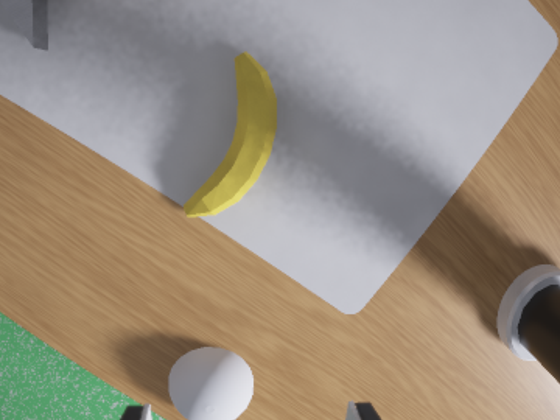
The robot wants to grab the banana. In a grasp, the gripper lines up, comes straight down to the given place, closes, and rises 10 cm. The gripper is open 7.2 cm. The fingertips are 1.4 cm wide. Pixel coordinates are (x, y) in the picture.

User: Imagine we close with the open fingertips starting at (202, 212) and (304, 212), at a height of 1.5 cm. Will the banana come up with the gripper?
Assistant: No
